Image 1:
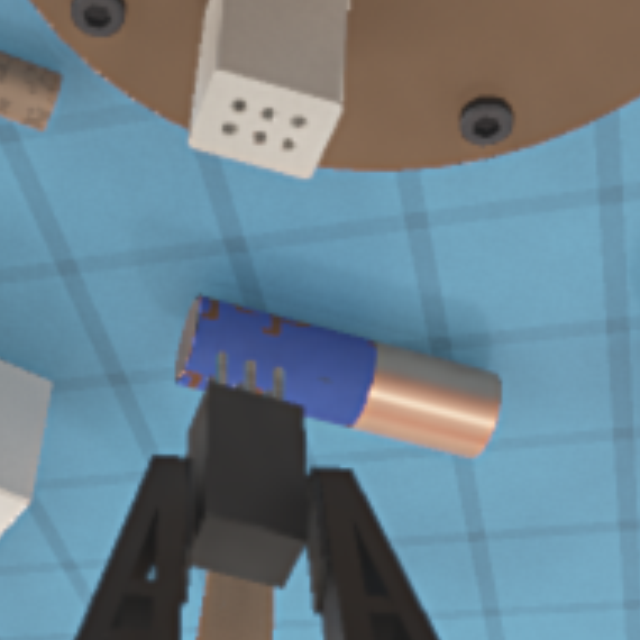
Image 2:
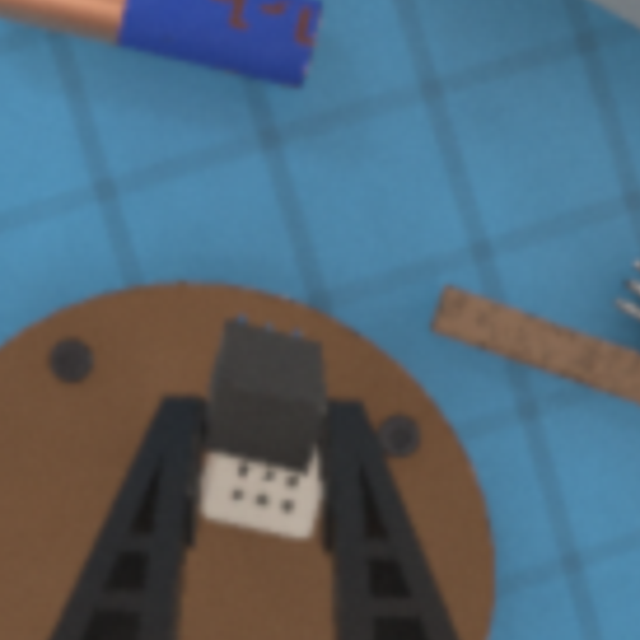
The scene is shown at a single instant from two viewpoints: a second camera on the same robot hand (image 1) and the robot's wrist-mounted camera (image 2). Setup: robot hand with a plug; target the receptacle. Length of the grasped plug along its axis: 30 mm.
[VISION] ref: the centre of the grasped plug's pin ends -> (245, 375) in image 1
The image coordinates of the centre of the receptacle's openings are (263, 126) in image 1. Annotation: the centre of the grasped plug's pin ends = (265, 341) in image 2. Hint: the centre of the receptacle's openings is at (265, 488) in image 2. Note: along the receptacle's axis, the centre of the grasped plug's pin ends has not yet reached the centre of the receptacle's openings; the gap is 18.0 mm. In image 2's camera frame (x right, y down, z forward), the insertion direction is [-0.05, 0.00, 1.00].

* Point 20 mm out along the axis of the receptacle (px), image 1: (251, 254)
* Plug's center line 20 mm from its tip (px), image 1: (245, 488)
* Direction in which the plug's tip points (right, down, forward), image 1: [0.05, -0.71, 0.71]
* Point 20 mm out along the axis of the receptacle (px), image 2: (273, 519)
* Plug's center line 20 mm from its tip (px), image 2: (264, 395)
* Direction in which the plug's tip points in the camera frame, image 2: [0.00, -0.21, 0.98]
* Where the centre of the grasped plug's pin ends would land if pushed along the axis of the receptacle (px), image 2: (259, 329)
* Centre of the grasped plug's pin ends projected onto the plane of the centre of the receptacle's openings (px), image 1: (255, 265)

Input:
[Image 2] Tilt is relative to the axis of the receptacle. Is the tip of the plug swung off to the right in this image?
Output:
Yes.

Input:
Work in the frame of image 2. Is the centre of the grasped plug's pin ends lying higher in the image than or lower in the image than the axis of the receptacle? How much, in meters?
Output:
0.022 m higher

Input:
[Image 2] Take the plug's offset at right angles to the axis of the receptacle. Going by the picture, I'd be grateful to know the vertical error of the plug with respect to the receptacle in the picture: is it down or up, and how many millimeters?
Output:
Up, 22 mm

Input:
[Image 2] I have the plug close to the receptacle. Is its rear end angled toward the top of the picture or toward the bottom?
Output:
Bottom

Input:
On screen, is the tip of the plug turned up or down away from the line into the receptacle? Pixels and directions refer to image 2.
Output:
up

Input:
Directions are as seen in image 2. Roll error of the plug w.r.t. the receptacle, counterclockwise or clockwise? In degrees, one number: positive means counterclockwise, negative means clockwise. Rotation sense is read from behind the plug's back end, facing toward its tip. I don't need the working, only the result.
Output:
-1.2

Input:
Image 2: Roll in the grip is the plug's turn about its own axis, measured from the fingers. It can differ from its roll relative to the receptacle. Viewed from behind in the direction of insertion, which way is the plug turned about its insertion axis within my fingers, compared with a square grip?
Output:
Clockwise

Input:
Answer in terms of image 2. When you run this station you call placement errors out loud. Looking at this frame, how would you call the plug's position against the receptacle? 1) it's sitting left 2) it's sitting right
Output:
1

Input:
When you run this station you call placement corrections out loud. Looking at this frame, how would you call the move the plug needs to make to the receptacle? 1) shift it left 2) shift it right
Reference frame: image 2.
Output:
2

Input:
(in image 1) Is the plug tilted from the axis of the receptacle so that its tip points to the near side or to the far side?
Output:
Far side

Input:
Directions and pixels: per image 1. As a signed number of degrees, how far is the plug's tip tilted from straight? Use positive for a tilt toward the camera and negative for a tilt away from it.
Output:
-12.1°
